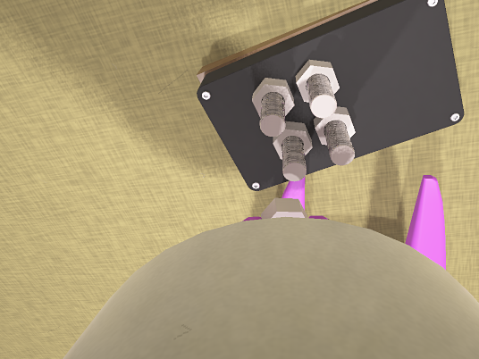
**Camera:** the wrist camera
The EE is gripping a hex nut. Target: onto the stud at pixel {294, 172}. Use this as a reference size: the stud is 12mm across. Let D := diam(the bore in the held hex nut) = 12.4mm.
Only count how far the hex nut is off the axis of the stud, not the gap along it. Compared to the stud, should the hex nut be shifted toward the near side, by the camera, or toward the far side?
Toward the near side, 13.2 mm.
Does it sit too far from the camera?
Yes.
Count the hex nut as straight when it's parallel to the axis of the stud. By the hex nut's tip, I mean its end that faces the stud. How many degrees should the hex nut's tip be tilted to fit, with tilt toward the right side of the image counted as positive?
6°
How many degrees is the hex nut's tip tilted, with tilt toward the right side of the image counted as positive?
-6°
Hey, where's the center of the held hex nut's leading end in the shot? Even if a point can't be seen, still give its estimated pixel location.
(284, 214)
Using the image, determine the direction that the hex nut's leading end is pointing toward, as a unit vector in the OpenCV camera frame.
[-0.09, -0.50, 0.86]
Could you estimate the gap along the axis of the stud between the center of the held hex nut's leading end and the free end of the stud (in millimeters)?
15.6 mm
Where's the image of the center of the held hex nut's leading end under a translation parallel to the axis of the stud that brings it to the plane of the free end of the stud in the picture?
(283, 194)
